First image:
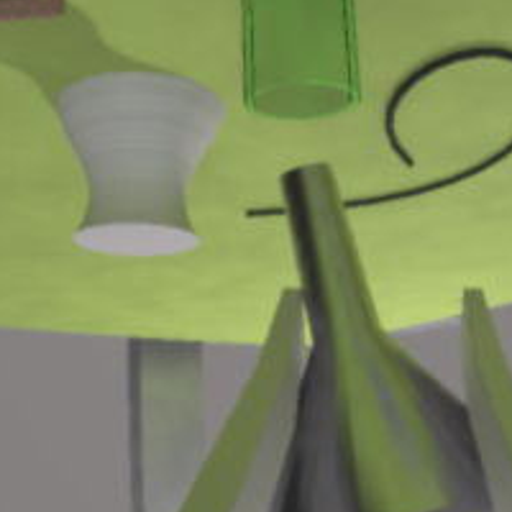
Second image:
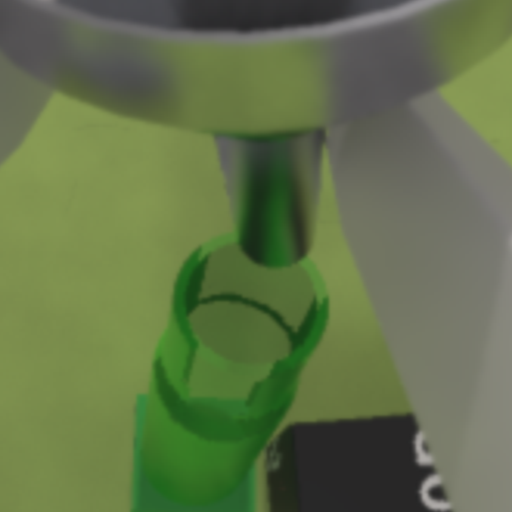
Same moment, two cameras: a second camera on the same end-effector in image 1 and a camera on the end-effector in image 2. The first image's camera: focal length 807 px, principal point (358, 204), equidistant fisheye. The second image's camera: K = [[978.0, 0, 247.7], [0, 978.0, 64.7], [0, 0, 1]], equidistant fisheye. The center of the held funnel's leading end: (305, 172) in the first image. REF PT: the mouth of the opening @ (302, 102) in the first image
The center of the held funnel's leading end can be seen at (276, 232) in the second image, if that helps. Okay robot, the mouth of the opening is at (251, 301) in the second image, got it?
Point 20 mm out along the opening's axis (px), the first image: (308, 195)
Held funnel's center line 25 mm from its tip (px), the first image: (334, 287)
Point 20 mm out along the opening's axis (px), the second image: (271, 247)
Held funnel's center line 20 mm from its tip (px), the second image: (271, 160)
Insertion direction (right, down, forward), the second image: [-0.13, 0.58, 0.81]
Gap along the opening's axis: 14 mm
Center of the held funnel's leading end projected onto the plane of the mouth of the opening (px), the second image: (262, 269)
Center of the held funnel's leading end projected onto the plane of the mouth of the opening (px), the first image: (301, 111)
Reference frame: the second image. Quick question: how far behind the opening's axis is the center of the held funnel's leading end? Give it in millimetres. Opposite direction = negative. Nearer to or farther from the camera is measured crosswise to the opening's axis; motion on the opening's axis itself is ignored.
+6
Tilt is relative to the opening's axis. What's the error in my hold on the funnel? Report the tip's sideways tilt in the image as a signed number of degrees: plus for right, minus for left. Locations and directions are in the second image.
11°
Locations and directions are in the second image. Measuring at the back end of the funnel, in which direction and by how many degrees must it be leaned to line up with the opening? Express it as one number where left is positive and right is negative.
-11°
